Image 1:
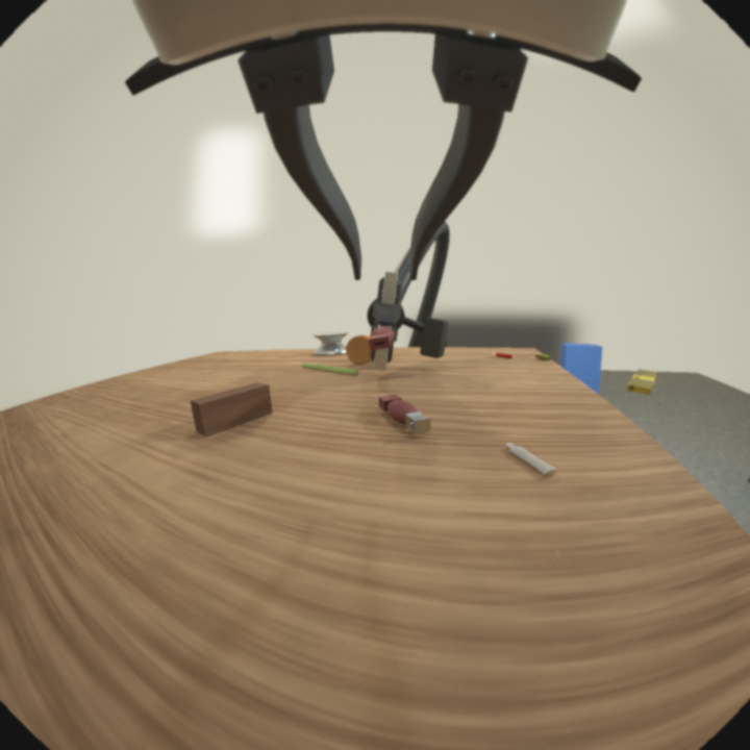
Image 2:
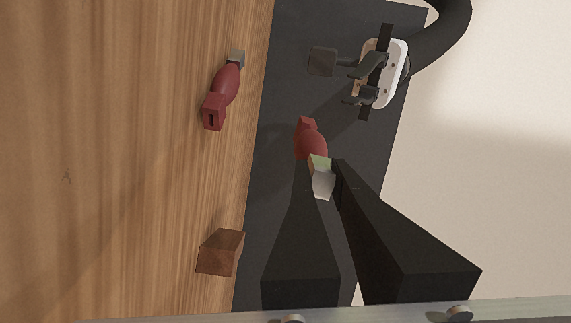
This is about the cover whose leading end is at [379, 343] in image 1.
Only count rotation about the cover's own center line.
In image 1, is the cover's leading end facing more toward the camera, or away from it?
Toward
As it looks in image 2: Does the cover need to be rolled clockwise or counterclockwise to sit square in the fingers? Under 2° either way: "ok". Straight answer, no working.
Counterclockwise
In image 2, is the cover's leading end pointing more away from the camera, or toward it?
Away
